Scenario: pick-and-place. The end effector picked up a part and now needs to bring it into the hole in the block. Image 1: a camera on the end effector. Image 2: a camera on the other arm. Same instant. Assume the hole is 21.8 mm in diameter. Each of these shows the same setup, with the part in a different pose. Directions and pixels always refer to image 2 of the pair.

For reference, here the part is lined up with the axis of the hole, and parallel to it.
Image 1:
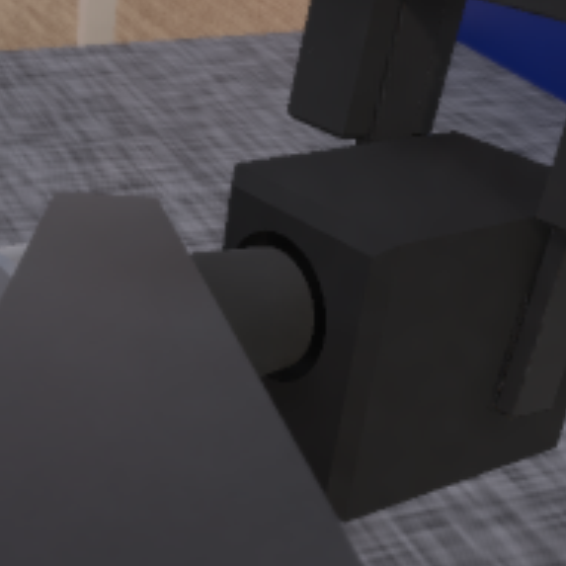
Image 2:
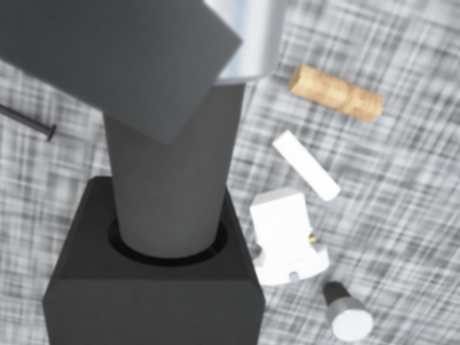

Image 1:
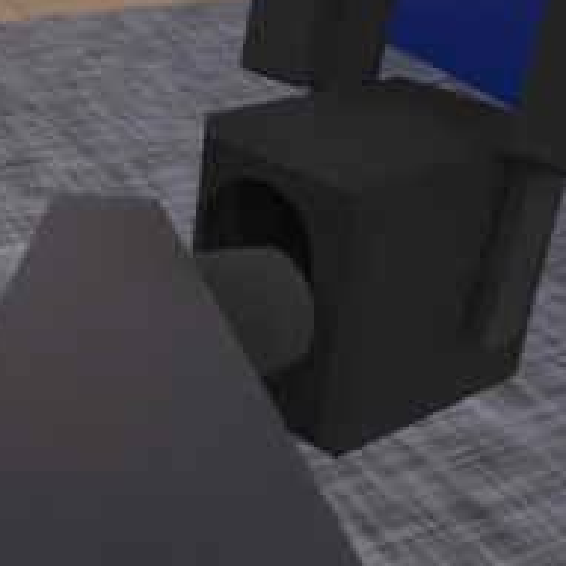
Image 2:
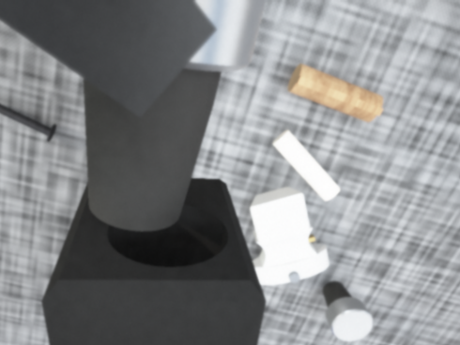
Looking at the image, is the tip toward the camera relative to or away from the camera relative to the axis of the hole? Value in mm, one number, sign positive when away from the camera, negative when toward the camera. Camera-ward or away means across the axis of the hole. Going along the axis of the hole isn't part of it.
5.7

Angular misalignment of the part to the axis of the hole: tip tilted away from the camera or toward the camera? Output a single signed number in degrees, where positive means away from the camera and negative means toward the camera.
1

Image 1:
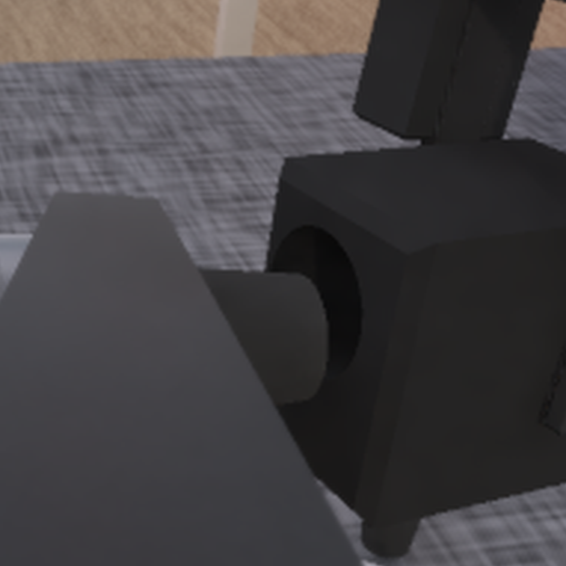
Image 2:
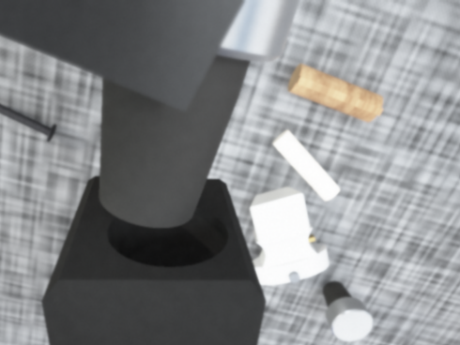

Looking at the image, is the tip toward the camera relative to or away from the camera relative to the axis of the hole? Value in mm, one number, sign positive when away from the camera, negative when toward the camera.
2.8

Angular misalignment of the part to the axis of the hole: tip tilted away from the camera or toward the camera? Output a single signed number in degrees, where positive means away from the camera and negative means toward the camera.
1

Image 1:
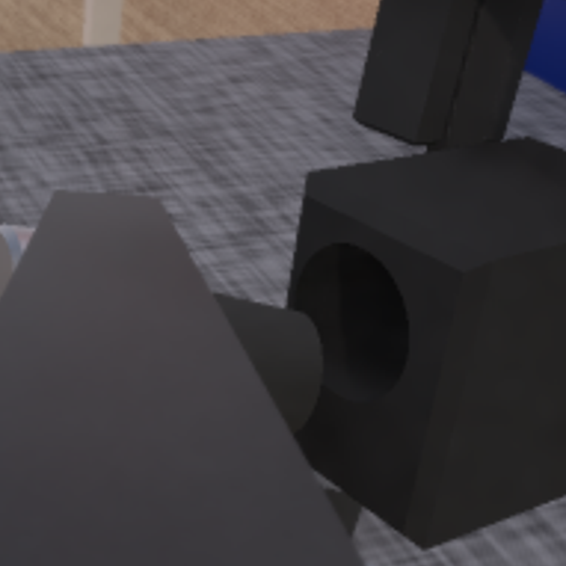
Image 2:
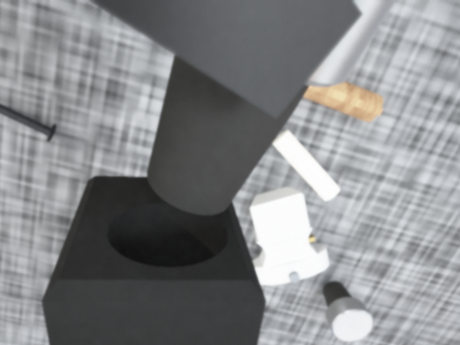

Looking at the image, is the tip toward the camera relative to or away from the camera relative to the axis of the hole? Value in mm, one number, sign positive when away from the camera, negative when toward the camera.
8.7

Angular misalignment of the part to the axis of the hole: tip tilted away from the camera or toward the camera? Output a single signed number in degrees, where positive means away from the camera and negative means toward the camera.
10
